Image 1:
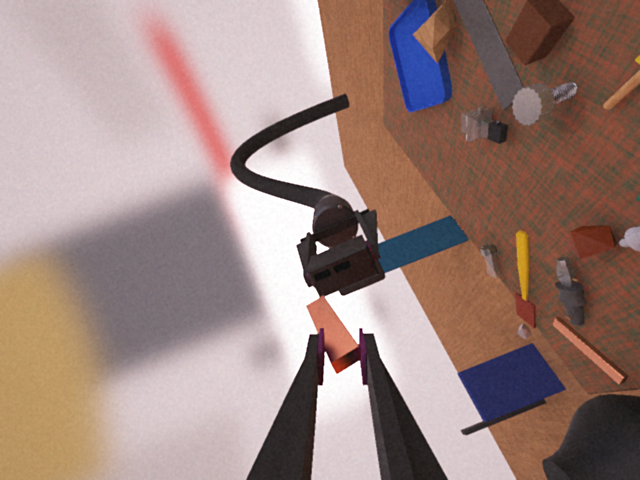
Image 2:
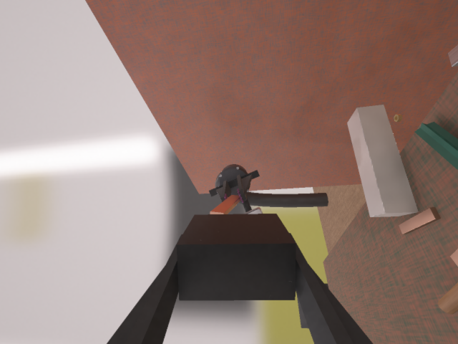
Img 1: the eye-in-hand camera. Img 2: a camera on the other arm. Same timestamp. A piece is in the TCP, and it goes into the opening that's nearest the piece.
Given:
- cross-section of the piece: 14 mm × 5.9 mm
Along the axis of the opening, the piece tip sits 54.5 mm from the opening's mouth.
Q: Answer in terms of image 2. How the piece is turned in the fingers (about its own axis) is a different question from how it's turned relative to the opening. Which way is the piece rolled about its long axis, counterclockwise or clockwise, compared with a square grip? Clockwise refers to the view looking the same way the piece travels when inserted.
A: Counterclockwise
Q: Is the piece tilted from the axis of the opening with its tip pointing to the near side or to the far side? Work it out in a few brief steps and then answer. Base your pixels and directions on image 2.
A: Tip at [216, 215]
50 mm back along its center line: [231, 202]
If it were straight, that would be at [220, 201]
The difference has a component of 2.9 px to the near side
At about 0.82 px/mm, that's 2.9 / 0.82 = 3.5 mm
Its back end leans asin(3.5 / 50) = 4° that way, so its tip points to the far side
=> Far side
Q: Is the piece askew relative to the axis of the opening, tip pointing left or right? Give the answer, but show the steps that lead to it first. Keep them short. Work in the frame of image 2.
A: Tip at [216, 215]
50 mm back along its center line: [231, 202]
If it were straight, that would be at [220, 201]
The difference has a component of 10.7 px right
At about 0.83 px/mm, that's 10.7 / 0.83 = 12.9 mm
Its back end leans asin(12.9 / 50) = 15° that way, so its tip points left
=> Left
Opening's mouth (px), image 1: [322, 275]
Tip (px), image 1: [316, 304]
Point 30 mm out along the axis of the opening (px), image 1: [320, 288]
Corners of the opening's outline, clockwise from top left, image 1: [313, 275], [328, 268], [331, 275], [316, 281]
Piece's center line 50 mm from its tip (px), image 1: [334, 336]
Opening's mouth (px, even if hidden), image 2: [212, 240]
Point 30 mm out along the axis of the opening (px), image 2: [216, 224]
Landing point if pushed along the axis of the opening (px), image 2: [210, 239]
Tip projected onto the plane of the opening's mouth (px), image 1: [320, 276]
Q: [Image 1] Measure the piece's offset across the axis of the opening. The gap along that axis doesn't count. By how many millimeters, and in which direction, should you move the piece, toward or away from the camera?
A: 1.2 mm toward the camera
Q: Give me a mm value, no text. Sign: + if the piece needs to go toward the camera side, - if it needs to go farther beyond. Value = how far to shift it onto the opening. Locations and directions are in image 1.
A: 1.2
